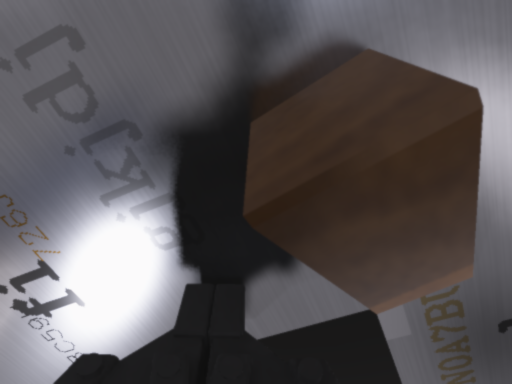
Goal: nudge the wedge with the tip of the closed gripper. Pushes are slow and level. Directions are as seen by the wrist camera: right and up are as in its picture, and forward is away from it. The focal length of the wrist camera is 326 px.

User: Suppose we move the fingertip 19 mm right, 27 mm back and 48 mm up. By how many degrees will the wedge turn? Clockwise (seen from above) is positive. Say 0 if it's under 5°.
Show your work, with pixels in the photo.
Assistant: The push goes from [217, 313] to [299, 110].
In the photo, it goes mostly up.
The center of mass is at [371, 203]. Projected to the push's height, it's at [360, 184].
The push's line passes left of the center of mass.
Pushing up, left of the center of mass, turns it clockwise.
Answer: 48
